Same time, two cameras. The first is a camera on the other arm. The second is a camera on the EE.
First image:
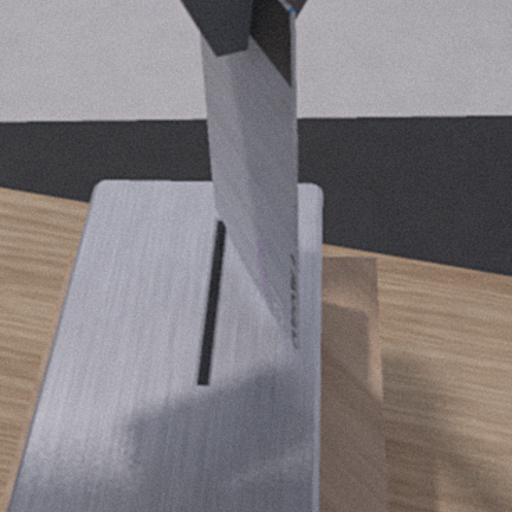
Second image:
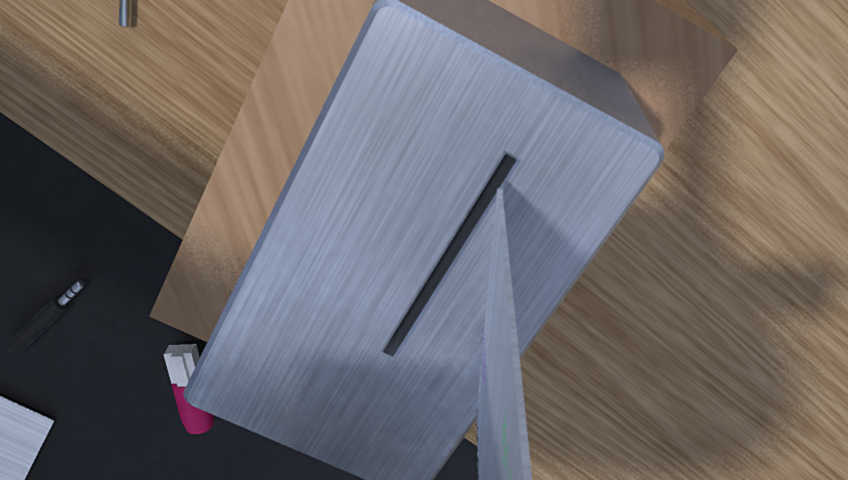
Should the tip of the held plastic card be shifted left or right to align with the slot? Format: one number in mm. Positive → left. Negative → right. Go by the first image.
11
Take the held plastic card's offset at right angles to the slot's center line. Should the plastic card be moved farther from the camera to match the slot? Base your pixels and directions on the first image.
Yes
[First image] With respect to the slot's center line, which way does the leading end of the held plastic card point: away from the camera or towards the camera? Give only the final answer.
Towards
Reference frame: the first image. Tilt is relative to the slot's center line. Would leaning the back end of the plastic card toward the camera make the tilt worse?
No
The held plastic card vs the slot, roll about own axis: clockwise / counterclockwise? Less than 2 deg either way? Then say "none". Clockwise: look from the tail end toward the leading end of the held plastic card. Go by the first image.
Counterclockwise
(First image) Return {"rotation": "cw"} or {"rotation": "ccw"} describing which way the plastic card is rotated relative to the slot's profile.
{"rotation": "ccw"}
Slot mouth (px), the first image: (213, 294)
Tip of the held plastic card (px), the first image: (254, 273)
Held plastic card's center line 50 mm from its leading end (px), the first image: (244, 105)
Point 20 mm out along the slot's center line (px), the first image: (208, 237)
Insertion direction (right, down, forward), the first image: [0.01, 0.73, 0.69]
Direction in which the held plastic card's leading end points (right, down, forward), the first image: [0.02, 0.75, 0.67]
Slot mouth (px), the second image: (445, 263)
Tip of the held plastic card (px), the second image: (488, 307)
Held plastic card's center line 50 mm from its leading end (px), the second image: (496, 472)
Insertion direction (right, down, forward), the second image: [0.05, -0.46, 0.89]
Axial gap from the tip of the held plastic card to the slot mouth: 9 mm
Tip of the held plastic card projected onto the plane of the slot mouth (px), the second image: (487, 286)
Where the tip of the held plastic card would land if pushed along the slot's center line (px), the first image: (255, 296)
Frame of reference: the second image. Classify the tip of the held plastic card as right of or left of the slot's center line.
Right
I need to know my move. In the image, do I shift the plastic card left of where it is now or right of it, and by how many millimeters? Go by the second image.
Left of it, 9 mm
